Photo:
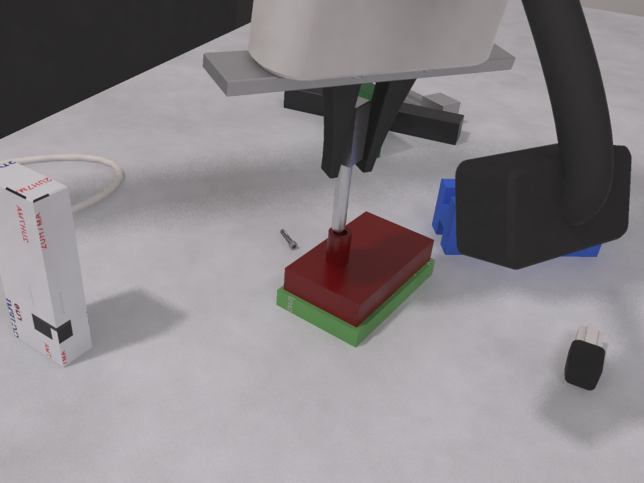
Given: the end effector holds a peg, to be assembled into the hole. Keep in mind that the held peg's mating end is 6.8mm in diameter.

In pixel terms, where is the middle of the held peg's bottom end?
(337, 231)

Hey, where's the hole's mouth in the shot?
(340, 232)

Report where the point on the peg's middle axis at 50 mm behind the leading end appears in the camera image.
(348, 136)

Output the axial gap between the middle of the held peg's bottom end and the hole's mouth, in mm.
2 mm

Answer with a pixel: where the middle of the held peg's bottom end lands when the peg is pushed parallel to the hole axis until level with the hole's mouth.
(337, 233)

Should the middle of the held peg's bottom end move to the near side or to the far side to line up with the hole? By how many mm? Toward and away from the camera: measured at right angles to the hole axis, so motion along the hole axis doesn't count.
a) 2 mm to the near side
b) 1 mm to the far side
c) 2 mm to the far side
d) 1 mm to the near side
c

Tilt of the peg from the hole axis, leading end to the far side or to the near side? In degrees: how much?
far side, 3°
